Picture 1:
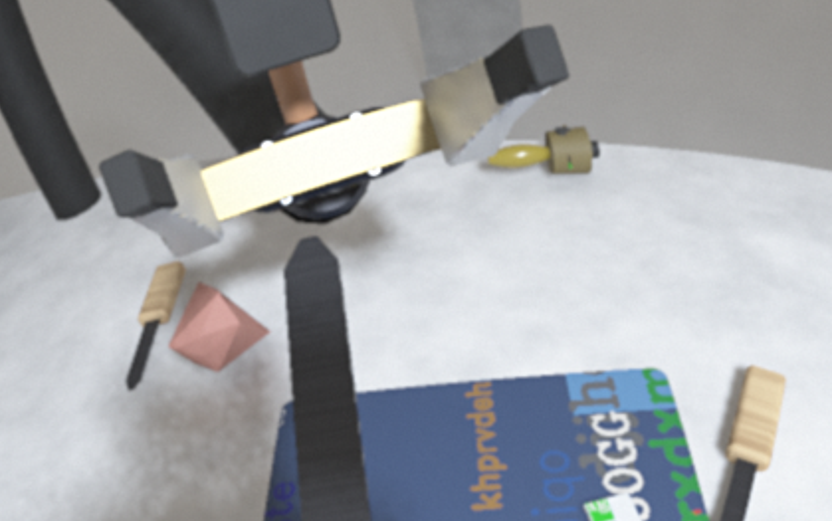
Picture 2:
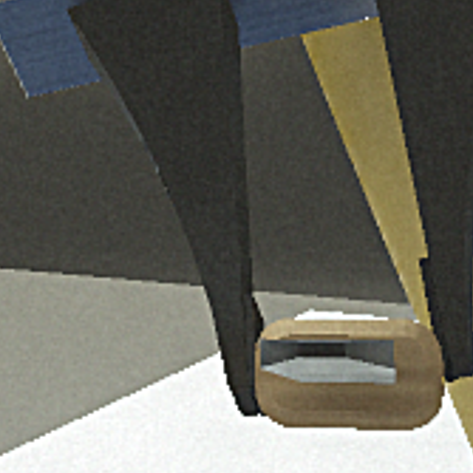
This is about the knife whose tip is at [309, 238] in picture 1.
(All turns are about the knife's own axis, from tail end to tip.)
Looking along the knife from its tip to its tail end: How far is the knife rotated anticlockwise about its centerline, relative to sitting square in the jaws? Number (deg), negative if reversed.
-10

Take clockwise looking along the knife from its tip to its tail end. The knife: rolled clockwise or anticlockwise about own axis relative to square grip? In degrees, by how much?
10° clockwise
